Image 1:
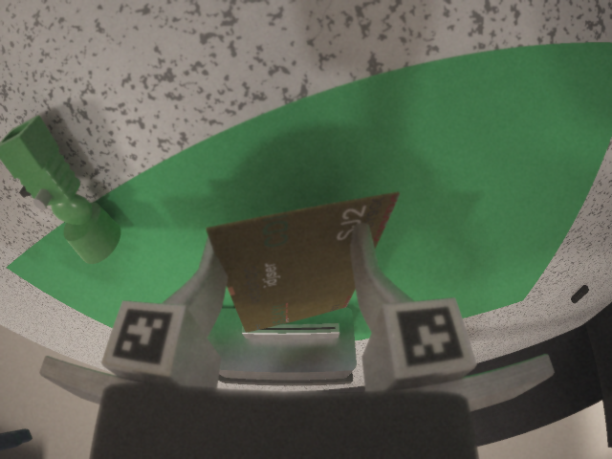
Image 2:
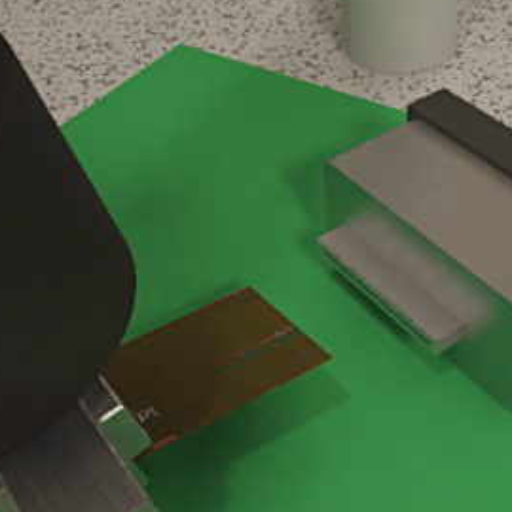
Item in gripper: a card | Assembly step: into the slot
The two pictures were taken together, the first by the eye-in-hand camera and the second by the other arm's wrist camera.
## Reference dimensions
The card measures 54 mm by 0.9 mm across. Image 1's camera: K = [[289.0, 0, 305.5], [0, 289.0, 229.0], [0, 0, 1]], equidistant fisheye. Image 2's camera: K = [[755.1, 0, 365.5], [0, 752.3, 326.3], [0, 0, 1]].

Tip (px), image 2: x=287, y=319
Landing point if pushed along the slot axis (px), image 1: x=299, y=335
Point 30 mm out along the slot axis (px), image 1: x=286, y=311
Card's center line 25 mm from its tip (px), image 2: x=214, y=355
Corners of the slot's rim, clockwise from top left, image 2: x=323, y=249, x=427, y=341, x=427, y=344, x=323, y=252
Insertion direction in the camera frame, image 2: [0.78, -0.48, 0.41]

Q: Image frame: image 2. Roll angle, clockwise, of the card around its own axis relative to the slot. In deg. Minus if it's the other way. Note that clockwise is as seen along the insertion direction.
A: -16

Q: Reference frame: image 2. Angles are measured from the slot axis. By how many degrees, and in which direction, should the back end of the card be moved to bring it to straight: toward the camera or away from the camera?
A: 3°, toward the camera

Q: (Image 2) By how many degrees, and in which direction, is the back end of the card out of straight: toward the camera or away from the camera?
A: 3°, away from the camera

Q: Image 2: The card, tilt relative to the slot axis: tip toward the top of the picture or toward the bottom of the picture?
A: Down

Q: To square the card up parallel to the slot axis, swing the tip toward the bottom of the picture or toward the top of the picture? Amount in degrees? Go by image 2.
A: 4° up
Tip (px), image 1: x=297, y=319
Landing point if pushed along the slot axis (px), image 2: x=361, y=276
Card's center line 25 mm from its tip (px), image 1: x=299, y=301

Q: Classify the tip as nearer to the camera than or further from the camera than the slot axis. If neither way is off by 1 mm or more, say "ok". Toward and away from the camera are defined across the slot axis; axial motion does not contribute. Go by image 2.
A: ok
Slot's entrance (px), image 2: x=372, y=294
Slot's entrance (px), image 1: x=290, y=328

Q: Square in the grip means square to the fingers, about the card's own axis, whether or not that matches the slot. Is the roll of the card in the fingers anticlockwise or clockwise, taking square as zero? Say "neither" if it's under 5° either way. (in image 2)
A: Anticlockwise

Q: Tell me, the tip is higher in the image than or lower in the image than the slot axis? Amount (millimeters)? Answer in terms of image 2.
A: 7 mm higher

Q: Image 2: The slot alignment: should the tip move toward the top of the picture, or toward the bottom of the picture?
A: Down

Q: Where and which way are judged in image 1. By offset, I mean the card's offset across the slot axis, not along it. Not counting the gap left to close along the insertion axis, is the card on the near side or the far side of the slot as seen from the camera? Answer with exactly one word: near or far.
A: near

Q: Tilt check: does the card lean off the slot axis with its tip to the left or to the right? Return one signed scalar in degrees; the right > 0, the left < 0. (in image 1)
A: -5
